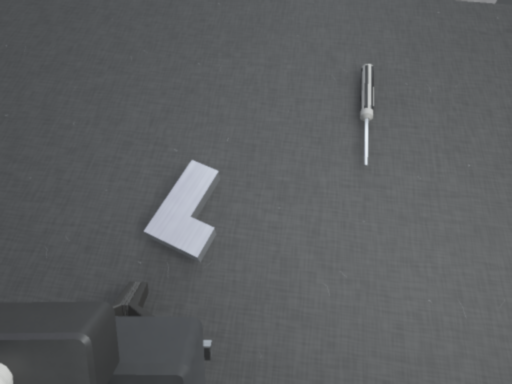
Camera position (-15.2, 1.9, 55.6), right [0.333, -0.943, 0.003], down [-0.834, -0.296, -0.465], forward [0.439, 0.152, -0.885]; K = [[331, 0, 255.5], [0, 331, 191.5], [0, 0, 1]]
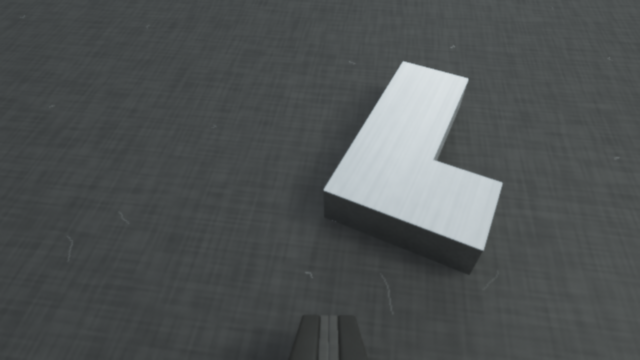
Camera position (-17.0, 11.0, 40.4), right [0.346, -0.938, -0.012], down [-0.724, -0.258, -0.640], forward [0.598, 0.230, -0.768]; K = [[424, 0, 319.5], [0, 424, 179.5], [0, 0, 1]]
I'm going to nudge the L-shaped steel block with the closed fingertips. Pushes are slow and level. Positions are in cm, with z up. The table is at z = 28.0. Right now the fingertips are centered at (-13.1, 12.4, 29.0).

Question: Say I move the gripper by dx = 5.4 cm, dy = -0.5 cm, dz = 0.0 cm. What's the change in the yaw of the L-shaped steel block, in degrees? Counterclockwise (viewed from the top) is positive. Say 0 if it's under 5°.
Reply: 0
